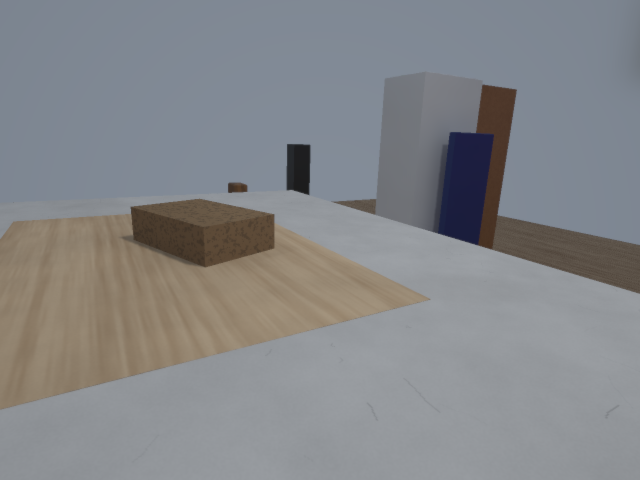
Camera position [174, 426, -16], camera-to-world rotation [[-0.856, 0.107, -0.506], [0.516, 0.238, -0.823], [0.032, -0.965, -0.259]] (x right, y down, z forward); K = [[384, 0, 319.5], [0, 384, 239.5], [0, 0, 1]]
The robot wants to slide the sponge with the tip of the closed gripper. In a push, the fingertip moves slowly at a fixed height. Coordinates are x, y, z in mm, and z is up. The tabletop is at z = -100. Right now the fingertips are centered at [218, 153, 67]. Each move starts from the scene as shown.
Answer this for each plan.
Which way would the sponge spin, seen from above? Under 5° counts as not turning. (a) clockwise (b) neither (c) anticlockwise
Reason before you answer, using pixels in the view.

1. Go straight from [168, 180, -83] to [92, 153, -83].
Center of mass: [202, 227]
Path: [106, 250] to [221, 228]
Looking along the push, its line passes 24 mm right of the center of mass.
Pushing on the right turns it counterclockwise.
Answer: c

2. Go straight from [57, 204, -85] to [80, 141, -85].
Center of mass: [202, 227]
Path: [294, 242] to [231, 225]
Looking along the push, its line passes 15 mm right of the center of mass.
Pushing on the right turns it counterclockwise.
Answer: c
